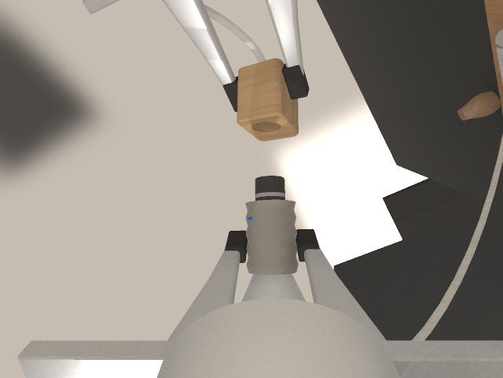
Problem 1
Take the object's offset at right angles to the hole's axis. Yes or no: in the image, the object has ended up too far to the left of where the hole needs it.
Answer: No

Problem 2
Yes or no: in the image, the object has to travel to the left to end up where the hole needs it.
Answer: Yes

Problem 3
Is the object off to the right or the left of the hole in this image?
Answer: The right

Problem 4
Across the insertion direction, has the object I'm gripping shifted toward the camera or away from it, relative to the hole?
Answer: It has shifted toward the camera.

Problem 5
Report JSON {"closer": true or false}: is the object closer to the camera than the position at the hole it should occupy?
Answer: {"closer": true}

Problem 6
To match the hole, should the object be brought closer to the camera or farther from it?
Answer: Farther

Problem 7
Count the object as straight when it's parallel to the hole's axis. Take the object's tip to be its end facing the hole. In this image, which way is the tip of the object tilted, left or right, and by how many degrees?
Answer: Left, 2 degrees

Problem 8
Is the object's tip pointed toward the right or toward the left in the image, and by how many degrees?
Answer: Toward the left, 2°
